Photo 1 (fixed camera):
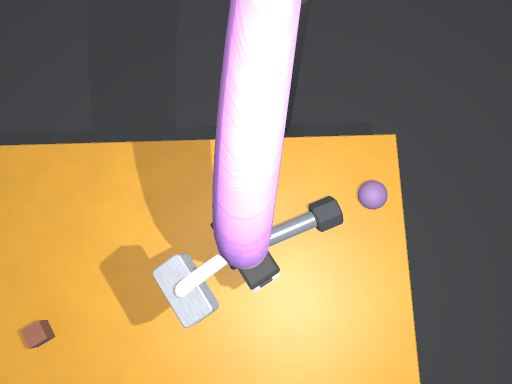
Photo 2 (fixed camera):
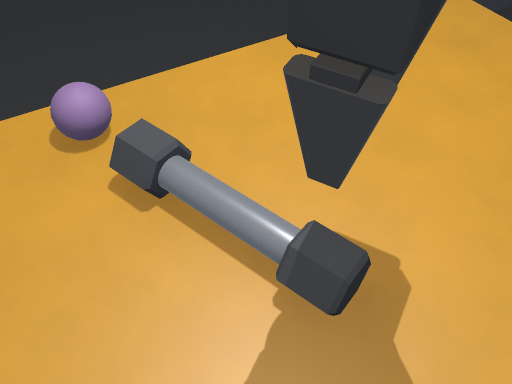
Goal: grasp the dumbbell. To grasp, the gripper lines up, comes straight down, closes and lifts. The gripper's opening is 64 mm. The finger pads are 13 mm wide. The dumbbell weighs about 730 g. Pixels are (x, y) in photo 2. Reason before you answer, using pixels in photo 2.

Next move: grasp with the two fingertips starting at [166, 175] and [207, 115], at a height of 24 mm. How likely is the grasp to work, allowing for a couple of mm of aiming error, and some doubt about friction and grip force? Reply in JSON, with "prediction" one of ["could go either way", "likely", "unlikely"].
Way in: a finger hits the dumbbell at [153, 157].
Answer: {"prediction": "unlikely"}
